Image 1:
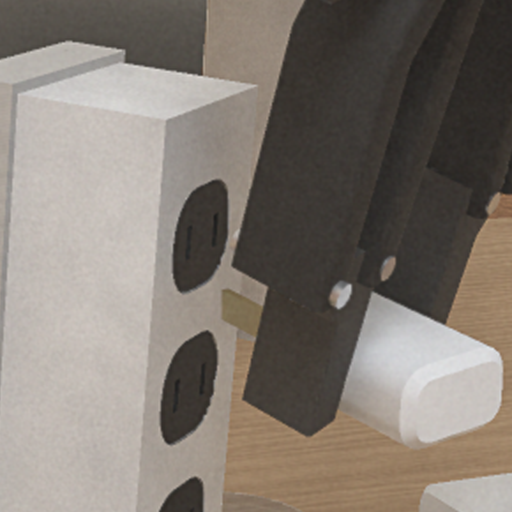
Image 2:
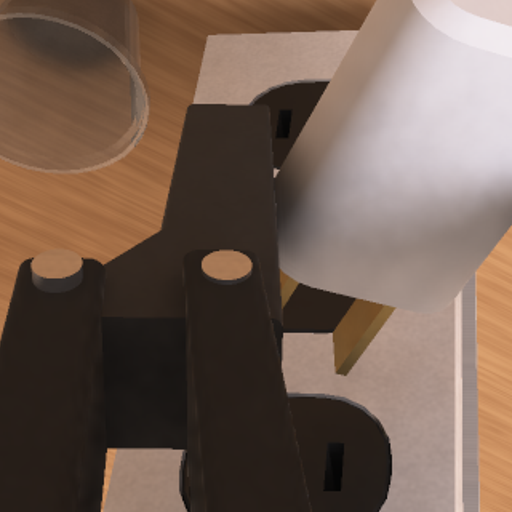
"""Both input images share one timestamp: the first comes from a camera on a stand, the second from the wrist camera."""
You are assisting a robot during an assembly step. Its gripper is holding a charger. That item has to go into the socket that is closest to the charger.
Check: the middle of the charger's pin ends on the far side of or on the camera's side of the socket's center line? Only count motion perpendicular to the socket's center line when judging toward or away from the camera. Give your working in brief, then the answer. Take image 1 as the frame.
Image 1: leading end at [249, 296], socket at [202, 236]
Image 2: leading end at [292, 345], socket at [284, 464]
Let g be the gap along the axis, d the offset away from image 1's camera, and s the offset downward in image 1
s ≈ 9.9 mm
In image 1 it looks 11.5 mm out along the axis: 0.92 g + 0.38 d = 11.5
In image 2 it looks 4.1 mm across the axis (right is positive): -0.84 d + 0.54 s = 4.1
Solving: g = 11.9 mm, d = 1.5 mm
=> Far side
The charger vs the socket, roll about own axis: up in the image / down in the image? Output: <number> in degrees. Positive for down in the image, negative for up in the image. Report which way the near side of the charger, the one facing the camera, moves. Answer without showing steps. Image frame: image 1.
7
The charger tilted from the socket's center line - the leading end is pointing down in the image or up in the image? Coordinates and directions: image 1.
Up
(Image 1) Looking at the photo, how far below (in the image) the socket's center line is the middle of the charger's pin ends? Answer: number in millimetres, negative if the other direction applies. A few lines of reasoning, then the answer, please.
Leading end at [249, 296], socket at [202, 236]
Gap along the axis ≈ 11.8 mm
Pushed straight in, it lands at [195, 285]
Its miss has a component of 49.1 px down in the image
Scale that way ≈ 4.99 px/mm
Offset = 49.1 / 4.99 = 9.8 mm
=> 9.8
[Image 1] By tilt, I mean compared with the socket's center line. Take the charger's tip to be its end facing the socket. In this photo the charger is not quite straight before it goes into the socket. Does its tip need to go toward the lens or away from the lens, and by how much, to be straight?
Toward the lens, 27°
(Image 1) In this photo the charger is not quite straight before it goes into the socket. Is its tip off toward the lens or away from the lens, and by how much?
Away from the lens, 27°
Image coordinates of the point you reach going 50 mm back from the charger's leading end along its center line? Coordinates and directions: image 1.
[416, 380]
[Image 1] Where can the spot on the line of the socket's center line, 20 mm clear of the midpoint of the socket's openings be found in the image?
[294, 254]
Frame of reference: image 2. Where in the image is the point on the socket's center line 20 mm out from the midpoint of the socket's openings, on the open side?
[264, 369]
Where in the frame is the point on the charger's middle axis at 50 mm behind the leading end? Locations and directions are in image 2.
[473, 74]
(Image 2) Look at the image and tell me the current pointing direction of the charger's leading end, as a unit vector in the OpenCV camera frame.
[-0.35, 0.70, 0.63]
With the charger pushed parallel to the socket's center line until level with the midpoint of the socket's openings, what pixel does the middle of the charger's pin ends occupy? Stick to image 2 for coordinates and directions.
[302, 400]
